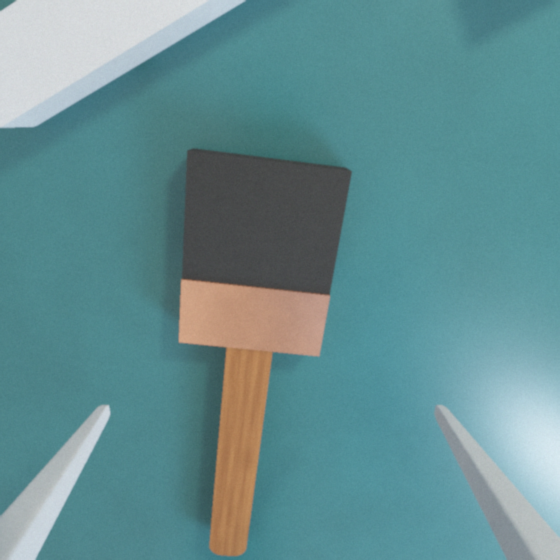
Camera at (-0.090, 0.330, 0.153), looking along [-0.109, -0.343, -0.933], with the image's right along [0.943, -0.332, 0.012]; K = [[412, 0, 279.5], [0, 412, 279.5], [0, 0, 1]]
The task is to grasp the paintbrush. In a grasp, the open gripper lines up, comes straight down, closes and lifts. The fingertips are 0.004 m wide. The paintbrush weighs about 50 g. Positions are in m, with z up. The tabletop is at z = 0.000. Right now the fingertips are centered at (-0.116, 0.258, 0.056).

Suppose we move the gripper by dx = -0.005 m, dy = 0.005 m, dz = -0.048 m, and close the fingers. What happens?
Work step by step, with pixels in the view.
Open fingertips: (136, 323) and (374, 324)
Their height above the table: 0.008 m
Way in: clear.
The fingers overlap it by 0.005 m from their tips.
Width at the pads: 0.055 m
Once gripped, the pads press on it about 5° from head-on.
Weight: about 50 g
Center of mass: (250, 341), 0.009 m horizontally from the middle of where it's gripped
The pads can hold that.
Answer: It's held firmly, and lifts cleanly.

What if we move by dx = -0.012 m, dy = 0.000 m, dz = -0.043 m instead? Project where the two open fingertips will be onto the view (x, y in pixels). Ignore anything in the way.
(123, 345) and (363, 345)
